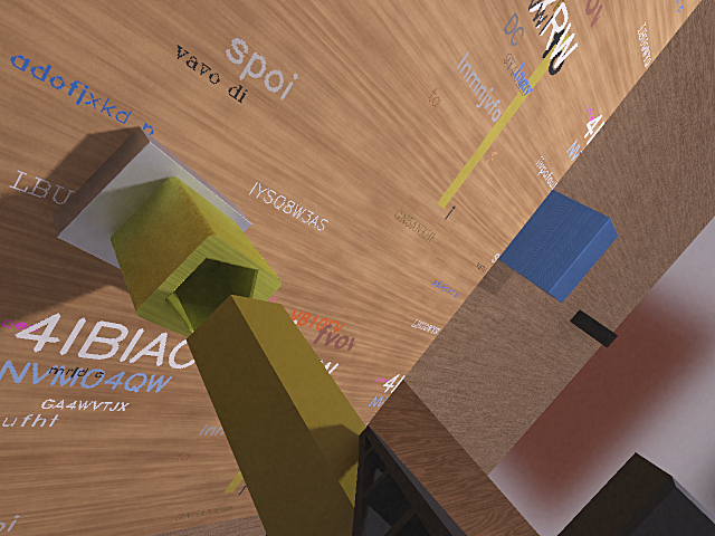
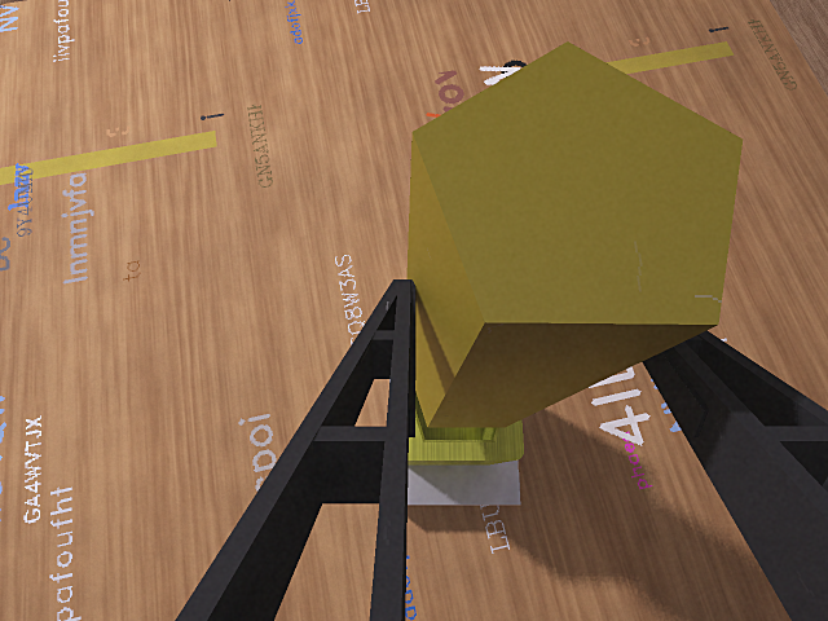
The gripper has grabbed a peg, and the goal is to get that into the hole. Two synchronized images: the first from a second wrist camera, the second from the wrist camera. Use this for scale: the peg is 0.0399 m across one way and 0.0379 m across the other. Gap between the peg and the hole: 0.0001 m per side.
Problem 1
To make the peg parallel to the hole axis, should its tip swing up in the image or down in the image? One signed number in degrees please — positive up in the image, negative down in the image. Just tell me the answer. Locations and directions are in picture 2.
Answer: 0

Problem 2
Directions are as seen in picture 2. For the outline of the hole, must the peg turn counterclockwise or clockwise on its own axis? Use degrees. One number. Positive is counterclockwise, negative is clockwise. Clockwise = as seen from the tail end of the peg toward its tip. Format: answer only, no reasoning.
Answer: 0

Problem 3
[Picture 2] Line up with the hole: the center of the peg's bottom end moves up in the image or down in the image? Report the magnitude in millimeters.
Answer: 2 mm down

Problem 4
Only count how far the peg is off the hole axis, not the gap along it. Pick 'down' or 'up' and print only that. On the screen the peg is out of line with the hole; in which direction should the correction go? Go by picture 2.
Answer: down
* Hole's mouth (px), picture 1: [215, 296]
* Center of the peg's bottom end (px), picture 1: [238, 331]
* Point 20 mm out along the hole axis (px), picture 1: [231, 324]
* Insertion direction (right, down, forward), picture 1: [-0.55, -0.53, 0.64]
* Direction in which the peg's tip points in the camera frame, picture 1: [-0.53, -0.55, 0.65]
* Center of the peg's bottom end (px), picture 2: [464, 374]
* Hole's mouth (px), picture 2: [458, 392]
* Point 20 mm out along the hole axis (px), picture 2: [463, 382]
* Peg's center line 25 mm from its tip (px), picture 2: [475, 357]
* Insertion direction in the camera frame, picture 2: [-0.01, 0.32, 0.95]
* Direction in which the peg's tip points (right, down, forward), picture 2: [-0.03, 0.32, 0.95]
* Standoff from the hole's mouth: 24 mm
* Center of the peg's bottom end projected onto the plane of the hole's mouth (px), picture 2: [457, 387]
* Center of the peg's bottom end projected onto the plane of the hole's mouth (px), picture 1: [218, 298]
